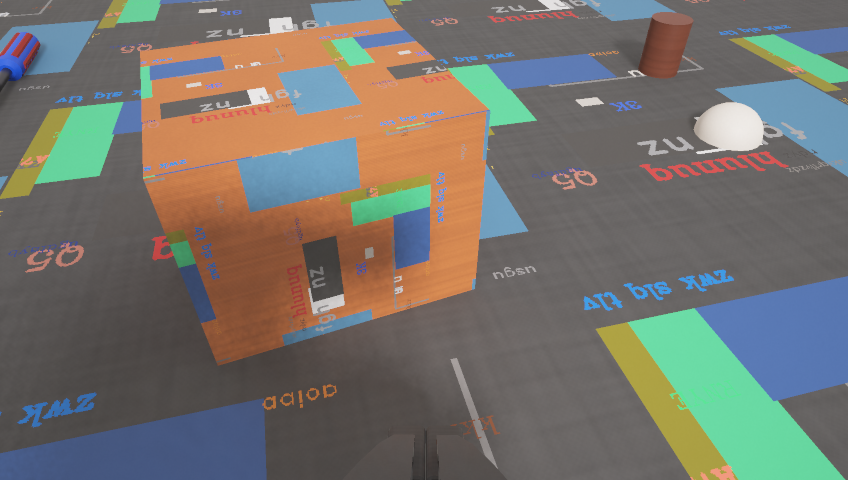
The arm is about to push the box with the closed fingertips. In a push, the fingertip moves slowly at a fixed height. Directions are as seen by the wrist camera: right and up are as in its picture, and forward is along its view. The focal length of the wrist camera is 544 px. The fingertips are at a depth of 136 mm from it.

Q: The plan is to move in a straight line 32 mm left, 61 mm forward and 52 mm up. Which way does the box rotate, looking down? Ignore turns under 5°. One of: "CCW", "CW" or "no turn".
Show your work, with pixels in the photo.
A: The push goes from [425, 451] to [337, 242].
In the photo, it goes mostly up.
The center of mass is at [313, 174]. Projected to the push's height, it's at [317, 202].
The push's line passes through the center of mass.
Pushing up, through the center of mass, slides it with almost no turn.
Answer: no turn

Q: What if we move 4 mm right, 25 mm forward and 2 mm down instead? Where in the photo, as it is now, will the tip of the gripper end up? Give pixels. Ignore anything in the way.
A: [440, 426]

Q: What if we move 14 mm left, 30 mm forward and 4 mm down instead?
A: [379, 426]
